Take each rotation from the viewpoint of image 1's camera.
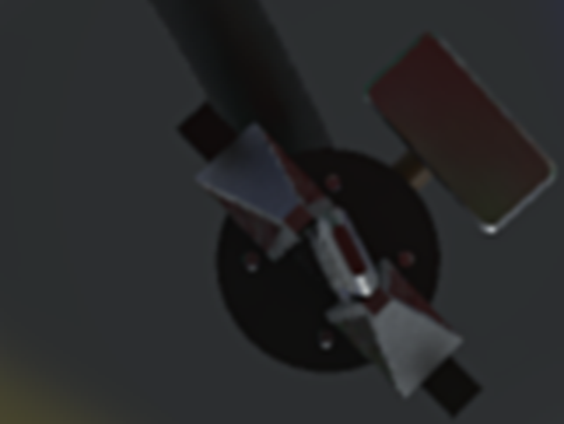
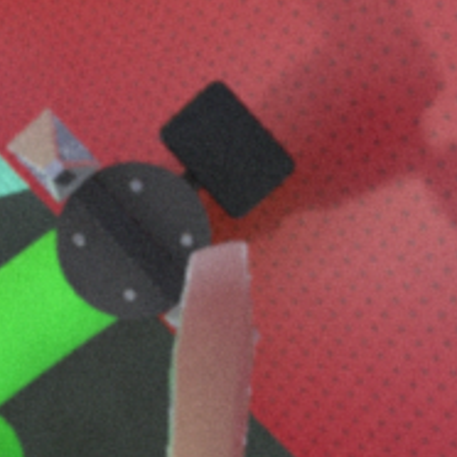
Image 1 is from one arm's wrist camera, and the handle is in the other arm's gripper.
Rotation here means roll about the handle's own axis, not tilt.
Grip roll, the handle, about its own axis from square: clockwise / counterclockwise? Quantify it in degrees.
17° clockwise
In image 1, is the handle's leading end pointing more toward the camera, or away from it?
Toward
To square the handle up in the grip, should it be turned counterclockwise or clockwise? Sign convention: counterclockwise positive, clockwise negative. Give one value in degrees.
17
